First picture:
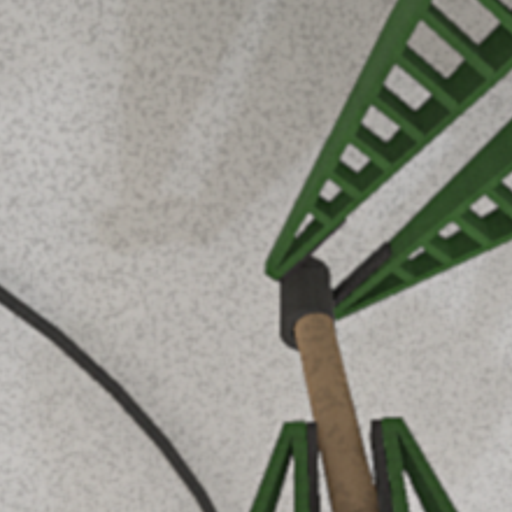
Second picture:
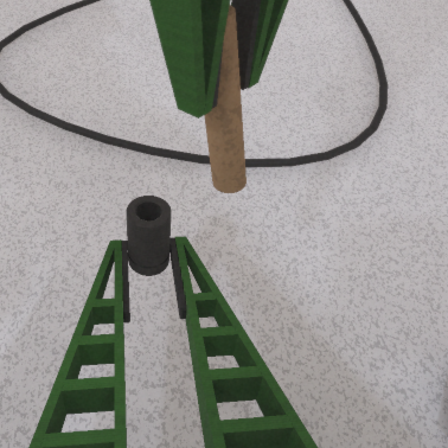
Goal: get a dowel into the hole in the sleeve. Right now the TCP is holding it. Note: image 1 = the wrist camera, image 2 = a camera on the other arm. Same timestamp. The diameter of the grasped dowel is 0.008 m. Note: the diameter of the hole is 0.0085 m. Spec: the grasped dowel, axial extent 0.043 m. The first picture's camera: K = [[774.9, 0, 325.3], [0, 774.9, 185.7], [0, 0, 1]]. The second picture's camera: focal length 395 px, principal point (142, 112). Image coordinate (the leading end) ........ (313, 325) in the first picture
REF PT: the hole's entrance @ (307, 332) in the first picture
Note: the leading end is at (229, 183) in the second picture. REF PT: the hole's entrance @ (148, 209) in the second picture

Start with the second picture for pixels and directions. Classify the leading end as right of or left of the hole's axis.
Right
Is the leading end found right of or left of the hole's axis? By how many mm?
Right, 21.7 mm
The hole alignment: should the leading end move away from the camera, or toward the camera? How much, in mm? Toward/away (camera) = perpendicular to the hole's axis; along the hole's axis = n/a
Away, 17.7 mm
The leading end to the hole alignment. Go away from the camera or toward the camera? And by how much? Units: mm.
Away, 17.7 mm
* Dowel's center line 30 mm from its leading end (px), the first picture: (343, 454)
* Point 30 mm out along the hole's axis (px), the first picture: (311, 425)
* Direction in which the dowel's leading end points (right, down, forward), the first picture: [-0.18, -0.61, 0.77]
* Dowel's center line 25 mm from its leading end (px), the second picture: (221, 93)
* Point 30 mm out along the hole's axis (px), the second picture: (148, 132)
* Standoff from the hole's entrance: 28.5 mm
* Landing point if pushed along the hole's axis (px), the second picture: (218, 262)
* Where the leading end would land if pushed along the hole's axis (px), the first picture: (309, 243)
